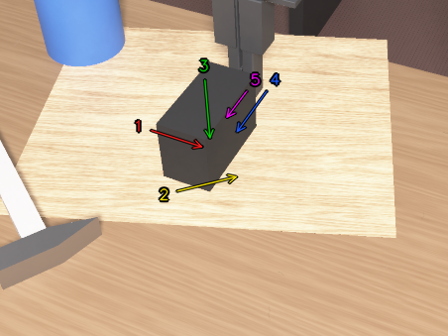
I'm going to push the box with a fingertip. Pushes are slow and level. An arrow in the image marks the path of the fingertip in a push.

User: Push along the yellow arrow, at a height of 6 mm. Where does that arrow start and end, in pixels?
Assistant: From [177, 191] to [236, 176]

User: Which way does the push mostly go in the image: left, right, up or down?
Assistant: right

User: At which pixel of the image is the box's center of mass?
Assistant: [209, 125]

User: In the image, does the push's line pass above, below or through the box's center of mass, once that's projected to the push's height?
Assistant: Below it

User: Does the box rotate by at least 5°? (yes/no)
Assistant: yes
